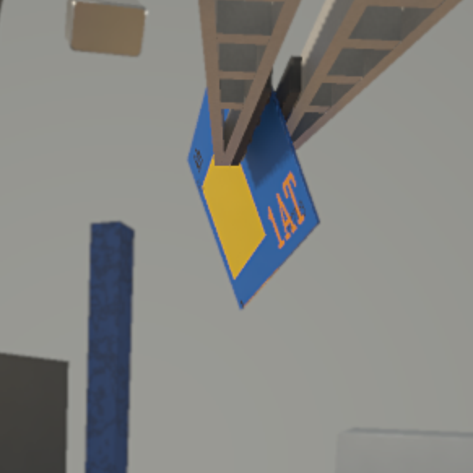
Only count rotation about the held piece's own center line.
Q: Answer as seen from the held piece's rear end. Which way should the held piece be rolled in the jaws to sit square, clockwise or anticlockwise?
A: clockwise
